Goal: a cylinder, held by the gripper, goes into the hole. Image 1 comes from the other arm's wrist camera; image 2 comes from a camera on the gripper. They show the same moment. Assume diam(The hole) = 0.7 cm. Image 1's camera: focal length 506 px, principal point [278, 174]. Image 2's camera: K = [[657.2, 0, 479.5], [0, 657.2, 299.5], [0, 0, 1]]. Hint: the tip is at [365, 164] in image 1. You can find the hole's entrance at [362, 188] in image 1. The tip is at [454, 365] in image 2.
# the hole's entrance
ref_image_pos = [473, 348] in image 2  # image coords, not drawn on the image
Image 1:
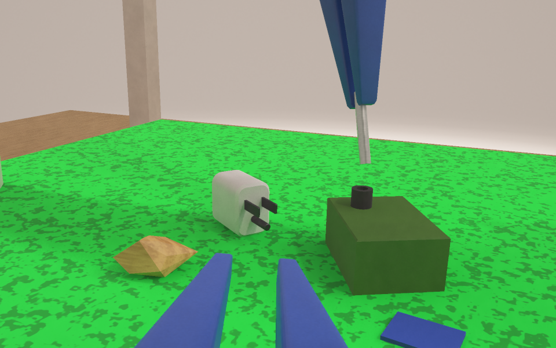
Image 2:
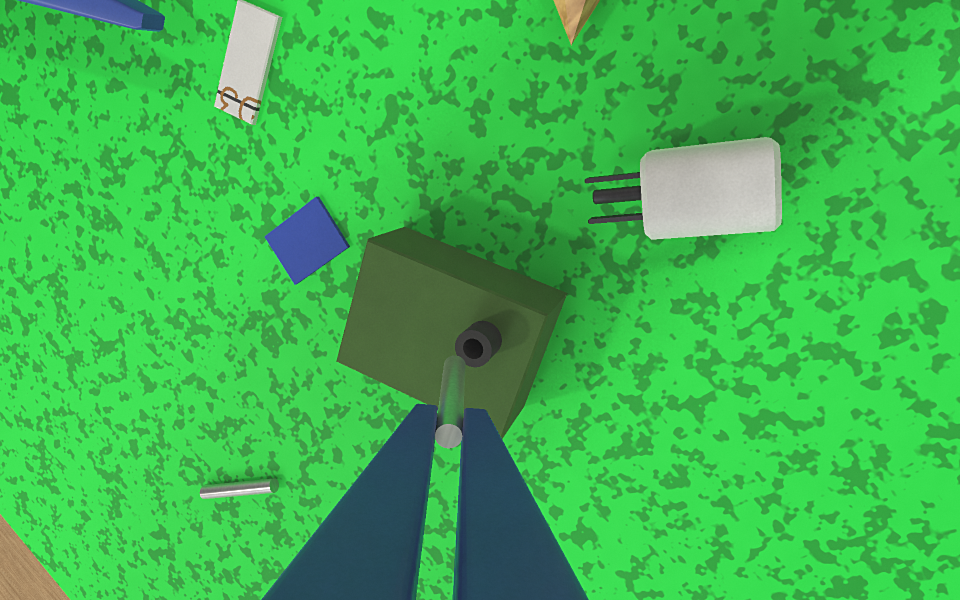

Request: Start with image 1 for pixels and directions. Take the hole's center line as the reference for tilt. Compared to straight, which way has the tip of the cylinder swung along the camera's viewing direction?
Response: Toward the camera
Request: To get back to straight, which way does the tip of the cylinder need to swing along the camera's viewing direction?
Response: Away from the camera
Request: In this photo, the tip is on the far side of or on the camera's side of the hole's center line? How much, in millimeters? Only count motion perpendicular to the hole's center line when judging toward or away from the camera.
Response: Camera's side, 0.2 mm
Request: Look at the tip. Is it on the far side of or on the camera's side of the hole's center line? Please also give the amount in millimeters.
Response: Camera's side, 0.2 mm
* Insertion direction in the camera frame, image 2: [0.32, -0.24, 0.92]
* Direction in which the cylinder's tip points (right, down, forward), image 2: [0.00, -0.30, 0.95]
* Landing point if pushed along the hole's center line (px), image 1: [363, 188]
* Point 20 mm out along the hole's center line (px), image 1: [364, 155]
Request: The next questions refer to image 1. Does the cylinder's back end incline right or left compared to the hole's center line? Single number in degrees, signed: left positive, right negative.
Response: 8
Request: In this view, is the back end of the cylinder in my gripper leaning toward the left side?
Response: Yes
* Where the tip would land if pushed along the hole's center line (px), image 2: [471, 350]
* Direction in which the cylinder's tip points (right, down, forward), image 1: [0.07, 1.00, -0.05]
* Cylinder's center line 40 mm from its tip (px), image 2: [449, 430]
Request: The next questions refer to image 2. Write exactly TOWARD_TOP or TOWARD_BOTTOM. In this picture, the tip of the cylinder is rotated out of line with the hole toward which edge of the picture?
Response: TOWARD_TOP
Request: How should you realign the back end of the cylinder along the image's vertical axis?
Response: Tilt it up
